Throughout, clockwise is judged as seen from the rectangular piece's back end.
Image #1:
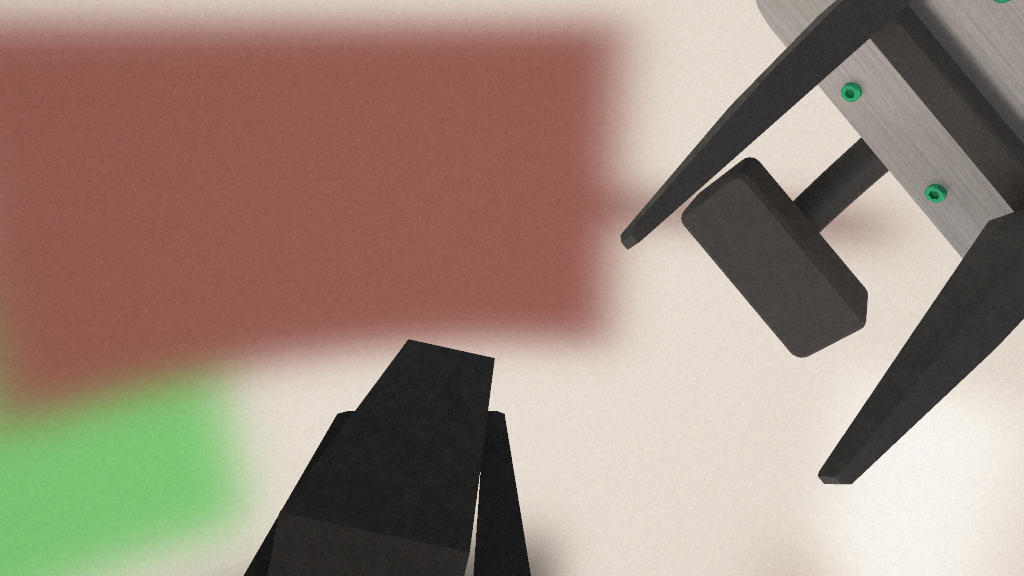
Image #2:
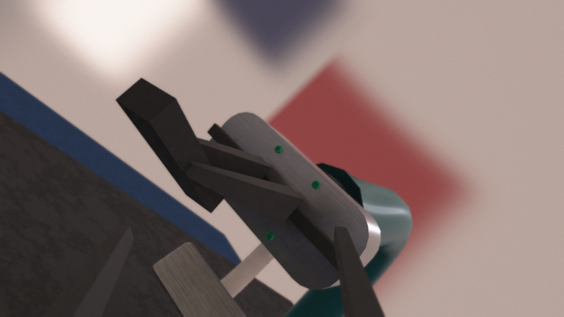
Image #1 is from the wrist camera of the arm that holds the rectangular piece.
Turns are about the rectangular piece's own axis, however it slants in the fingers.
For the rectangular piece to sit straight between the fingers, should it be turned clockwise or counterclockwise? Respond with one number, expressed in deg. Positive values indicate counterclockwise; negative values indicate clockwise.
13
